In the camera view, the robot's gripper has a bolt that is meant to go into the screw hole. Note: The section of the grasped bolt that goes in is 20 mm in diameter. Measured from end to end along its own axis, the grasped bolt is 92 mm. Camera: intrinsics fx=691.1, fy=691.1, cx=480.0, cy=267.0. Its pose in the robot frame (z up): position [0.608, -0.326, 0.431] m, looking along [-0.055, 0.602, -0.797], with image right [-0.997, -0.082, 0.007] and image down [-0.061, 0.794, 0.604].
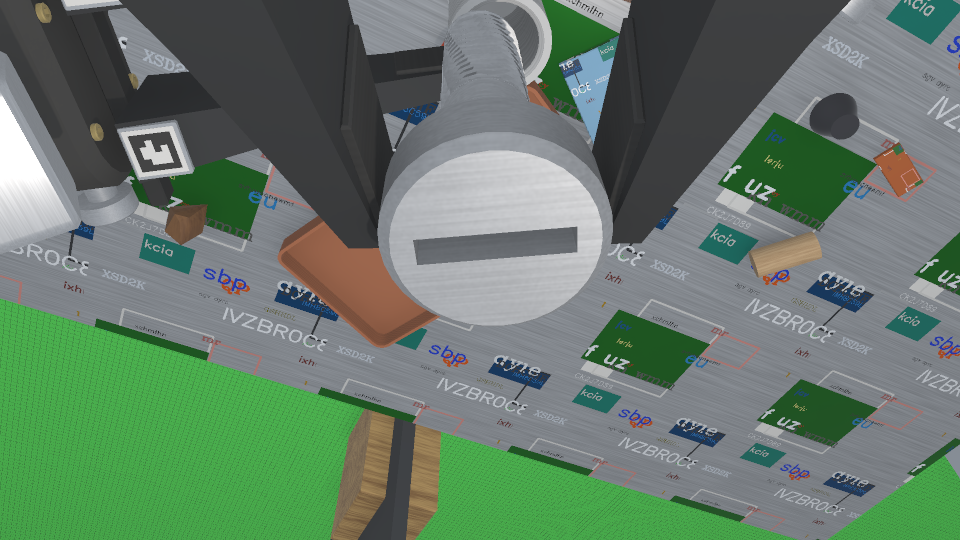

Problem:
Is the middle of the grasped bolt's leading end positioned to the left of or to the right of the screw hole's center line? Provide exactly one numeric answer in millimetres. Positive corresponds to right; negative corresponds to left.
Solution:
-5
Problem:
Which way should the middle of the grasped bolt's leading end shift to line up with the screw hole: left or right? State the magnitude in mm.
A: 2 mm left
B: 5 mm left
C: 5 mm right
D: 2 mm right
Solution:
C
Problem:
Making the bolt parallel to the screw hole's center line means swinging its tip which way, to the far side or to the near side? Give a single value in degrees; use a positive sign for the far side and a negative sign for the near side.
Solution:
0
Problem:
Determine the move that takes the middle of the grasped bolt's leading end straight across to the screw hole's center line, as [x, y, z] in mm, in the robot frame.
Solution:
[-5.2, -0.5, -0.1]
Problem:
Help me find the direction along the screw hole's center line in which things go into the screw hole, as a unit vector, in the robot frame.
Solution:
[0.02, 0.00, -1.00]
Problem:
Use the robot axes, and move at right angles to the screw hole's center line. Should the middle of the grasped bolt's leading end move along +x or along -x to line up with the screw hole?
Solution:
-x
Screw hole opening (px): (499, 44)
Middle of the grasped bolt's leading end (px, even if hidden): (480, 46)
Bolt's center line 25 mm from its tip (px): (483, 83)
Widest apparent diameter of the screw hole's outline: 80 px
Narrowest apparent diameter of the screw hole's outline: 77 px
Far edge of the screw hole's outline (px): (503, 81)
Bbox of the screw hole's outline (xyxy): [460, 3, 539, 81]
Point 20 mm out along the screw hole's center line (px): (503, 72)
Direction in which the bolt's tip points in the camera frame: [-0.03, -0.60, 0.80]
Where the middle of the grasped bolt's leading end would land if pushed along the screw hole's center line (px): (480, 44)
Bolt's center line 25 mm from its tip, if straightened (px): (483, 83)
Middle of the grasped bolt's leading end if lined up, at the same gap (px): (500, 45)
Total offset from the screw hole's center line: 5 mm
